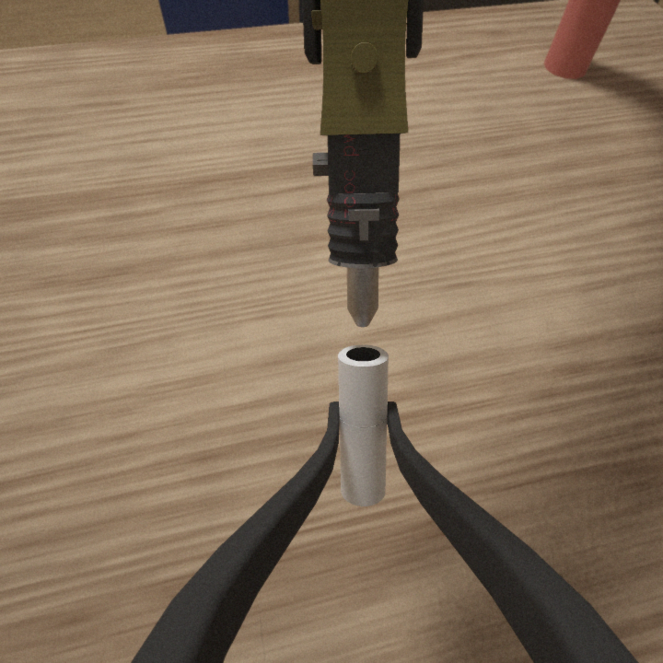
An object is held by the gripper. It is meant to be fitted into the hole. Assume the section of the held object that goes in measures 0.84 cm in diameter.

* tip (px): x=362, y=324
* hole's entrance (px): x=363, y=354
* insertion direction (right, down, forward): [0.02, 0.93, 0.37]
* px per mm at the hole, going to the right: 3.6
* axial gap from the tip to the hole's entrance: 8.0 mm
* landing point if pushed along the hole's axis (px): x=362, y=351

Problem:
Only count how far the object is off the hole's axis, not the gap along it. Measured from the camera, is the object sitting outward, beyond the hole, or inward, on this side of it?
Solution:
Outward

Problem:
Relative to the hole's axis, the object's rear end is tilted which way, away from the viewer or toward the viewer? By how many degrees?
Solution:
0 deg
